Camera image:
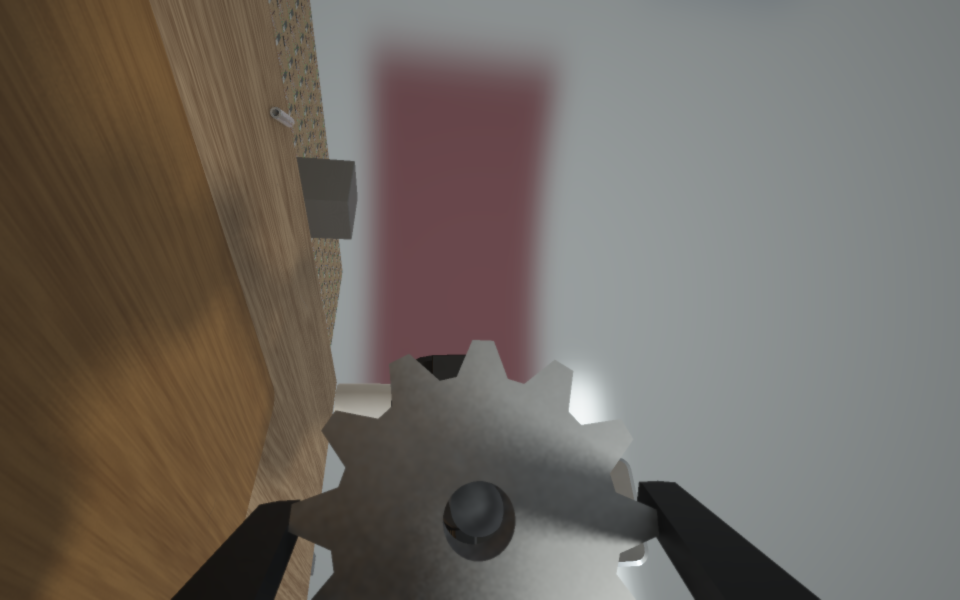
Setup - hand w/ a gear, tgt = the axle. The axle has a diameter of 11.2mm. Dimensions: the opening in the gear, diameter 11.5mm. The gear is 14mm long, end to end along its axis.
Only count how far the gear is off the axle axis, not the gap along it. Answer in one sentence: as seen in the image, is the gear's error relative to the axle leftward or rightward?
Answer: Its error is leftward.

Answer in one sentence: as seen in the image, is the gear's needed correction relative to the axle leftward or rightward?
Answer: Its needed correction is rightward.
